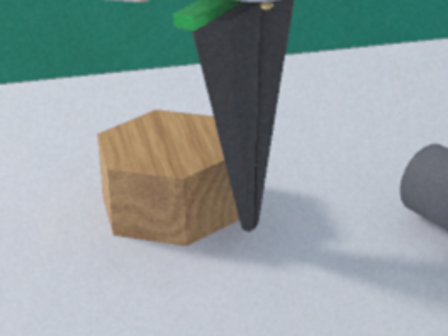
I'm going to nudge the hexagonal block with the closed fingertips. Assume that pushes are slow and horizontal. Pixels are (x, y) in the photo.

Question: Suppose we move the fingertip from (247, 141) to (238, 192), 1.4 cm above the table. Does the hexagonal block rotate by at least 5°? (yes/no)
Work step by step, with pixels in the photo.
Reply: In the photo, it goes mostly down.
The center of mass is at (170, 175). Projected to the push's height, it's at (171, 183).
The push's line passes right of the center of mass.
Pushing down, right of the center of mass, turns it clockwise.
Answer: yes
